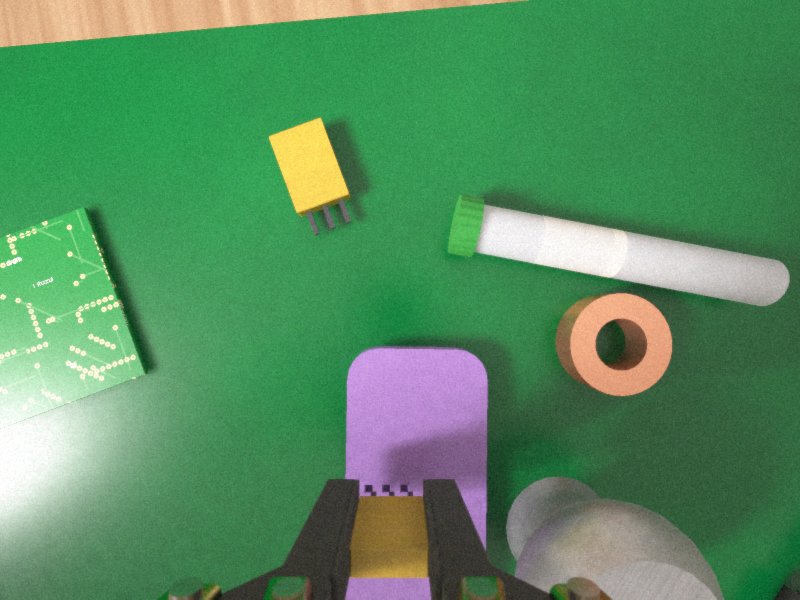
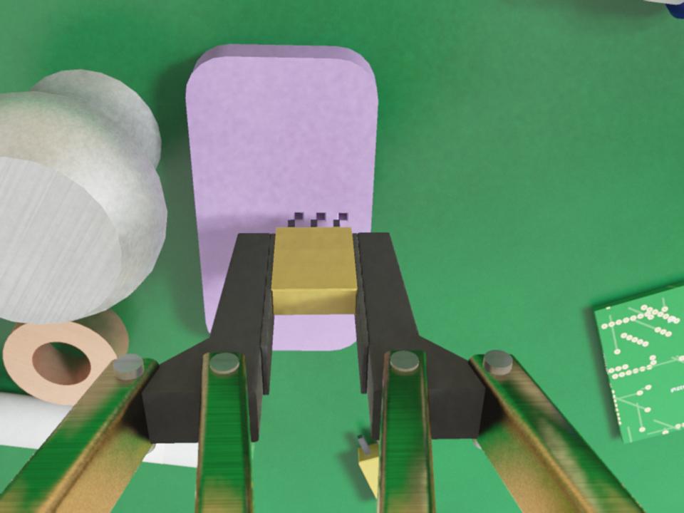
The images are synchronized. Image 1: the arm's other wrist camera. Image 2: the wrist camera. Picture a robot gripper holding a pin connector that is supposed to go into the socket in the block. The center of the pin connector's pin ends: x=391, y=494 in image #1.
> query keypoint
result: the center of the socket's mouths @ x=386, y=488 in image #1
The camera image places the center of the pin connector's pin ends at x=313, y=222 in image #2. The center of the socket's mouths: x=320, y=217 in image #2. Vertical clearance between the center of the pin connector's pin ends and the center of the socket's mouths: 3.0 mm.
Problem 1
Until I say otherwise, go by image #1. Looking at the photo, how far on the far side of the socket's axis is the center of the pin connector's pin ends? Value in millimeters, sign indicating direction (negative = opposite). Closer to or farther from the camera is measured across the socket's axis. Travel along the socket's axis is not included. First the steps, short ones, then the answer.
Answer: Image #1: tip at x=391, y=494, socket at x=386, y=488
Image #2: tip at x=313, y=222, socket at x=320, y=217
Let g be the gap along the axis, d the offset away from image #1's camera, and s the offset to the right in image #1
s ≈ 1.5 mm
In image #1 it looks 1.3 mm out along the axis: 0.38 g + 0.92 d - 0.01 s = 1.3
In image #2 it looks 1.2 mm out along the axis: 0.5 g - 0.87 d - 0.03 s = 1.2
Solving: g = 2.9 mm, d = 0.2 mm
Answer: 0.2
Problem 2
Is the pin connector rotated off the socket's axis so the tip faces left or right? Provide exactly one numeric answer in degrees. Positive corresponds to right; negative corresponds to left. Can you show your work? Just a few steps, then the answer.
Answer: Tip at x=391, y=494
30 mm back along its center line: x=389, y=559
If it were straight, that would be at x=390, y=556
The difference has a component of 1.3 px left
At about 4.81 px/mm, that's 1.3 / 4.81 = 0.3 mm
Its back end leans asin(0.3 / 30) = 1° that way, so its tip points right
Answer: 1
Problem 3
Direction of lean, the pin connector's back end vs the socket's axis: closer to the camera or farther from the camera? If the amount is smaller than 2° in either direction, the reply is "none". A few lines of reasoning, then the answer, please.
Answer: If it were straight, the pin connector would be seen about 23° from end-on
It's seen about 24° from end-on
Its back end leans 24 - 23 = 1° farther from the camera, so its tip points closer to the camera
Answer: none
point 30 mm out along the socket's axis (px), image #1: x=383, y=547
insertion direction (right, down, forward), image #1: [-0.01, 0.02, 1.00]
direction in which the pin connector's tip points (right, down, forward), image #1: [0.00, 0.00, 1.00]
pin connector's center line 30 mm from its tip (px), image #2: x=314, y=298
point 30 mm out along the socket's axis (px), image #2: x=320, y=293
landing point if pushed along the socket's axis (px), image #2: x=314, y=215
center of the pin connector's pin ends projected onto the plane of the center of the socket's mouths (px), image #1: x=392, y=489
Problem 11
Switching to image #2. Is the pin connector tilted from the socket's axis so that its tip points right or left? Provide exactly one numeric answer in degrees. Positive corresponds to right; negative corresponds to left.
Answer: -1
